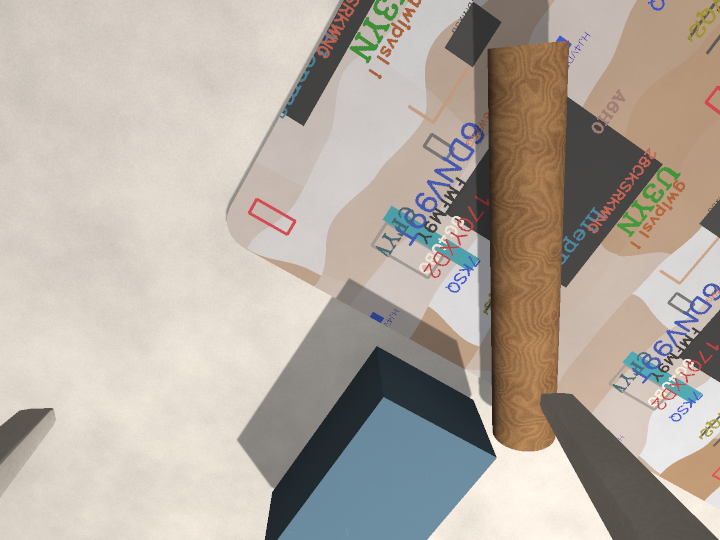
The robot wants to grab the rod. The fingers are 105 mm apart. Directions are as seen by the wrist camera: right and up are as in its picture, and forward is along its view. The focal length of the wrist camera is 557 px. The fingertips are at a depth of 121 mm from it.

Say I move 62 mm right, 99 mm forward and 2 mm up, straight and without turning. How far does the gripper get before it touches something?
All the way

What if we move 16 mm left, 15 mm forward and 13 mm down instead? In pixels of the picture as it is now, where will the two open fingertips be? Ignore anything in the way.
(20, 453) and (453, 439)

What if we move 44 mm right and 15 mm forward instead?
(271, 398) and (699, 385)

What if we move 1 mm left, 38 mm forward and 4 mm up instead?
(124, 365) and (494, 354)

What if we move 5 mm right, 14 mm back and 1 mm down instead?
(44, 436) and (591, 419)
